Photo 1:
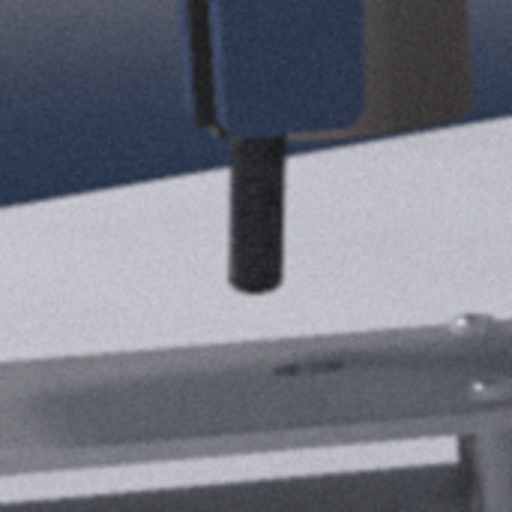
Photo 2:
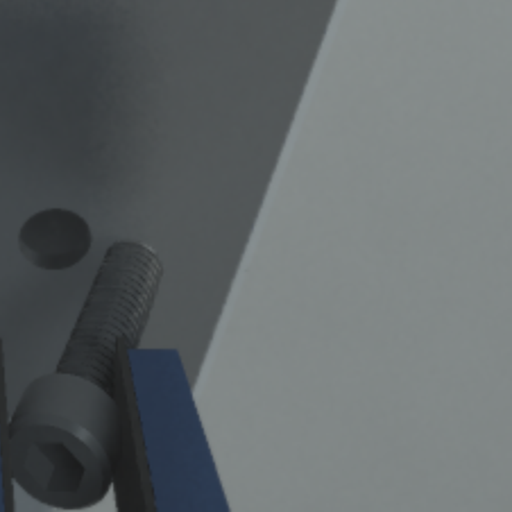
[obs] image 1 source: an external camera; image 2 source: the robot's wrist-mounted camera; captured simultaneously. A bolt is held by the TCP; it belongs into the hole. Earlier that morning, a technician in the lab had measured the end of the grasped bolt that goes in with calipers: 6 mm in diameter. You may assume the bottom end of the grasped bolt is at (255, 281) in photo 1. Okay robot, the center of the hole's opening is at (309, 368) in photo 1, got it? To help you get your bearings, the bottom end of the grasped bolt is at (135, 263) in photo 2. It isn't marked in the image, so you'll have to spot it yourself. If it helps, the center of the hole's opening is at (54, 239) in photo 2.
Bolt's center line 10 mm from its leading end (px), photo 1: (257, 197)
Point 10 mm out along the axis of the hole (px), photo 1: (303, 271)
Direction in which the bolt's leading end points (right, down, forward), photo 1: [-0.07, 0.94, 0.33]
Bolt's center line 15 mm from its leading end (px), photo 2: (93, 367)
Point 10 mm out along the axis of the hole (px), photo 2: (63, 306)
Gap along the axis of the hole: 8.4 mm
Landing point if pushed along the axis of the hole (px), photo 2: (124, 209)
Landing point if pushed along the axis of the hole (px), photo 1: (260, 362)

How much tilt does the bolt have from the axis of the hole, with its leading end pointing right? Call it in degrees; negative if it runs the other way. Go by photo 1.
-4

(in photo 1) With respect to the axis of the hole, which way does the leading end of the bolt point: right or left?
Left

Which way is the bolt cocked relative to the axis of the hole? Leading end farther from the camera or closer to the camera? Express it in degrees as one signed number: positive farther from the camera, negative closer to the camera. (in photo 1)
+21

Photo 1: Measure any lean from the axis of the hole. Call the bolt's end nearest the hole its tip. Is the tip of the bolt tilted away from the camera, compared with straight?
Yes

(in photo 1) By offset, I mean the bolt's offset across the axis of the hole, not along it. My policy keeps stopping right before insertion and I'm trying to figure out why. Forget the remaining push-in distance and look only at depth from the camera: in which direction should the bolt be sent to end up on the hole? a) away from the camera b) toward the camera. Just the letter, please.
b

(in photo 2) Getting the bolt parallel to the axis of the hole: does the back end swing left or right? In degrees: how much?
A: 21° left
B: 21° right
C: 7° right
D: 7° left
B

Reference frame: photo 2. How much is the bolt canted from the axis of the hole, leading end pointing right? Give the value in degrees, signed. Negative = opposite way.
+21
